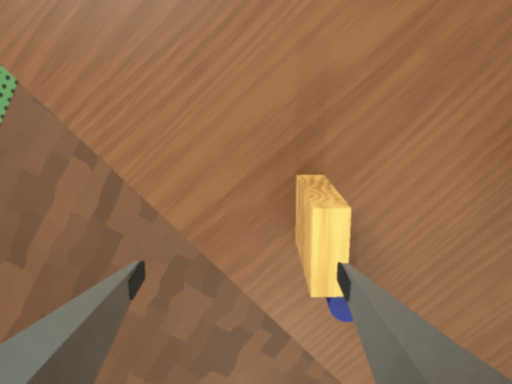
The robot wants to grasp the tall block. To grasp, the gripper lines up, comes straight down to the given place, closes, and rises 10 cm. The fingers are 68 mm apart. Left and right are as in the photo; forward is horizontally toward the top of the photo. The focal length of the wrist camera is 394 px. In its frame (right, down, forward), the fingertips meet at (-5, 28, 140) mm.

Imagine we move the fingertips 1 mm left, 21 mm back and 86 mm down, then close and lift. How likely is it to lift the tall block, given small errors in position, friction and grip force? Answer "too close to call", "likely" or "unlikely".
unlikely

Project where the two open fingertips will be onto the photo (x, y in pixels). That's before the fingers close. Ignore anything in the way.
(185, 236) and (302, 237)

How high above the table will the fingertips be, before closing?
19 mm

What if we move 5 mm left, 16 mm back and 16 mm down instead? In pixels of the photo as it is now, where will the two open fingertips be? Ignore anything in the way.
(145, 288) and (313, 289)

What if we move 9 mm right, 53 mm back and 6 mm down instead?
(180, 382) and (348, 383)
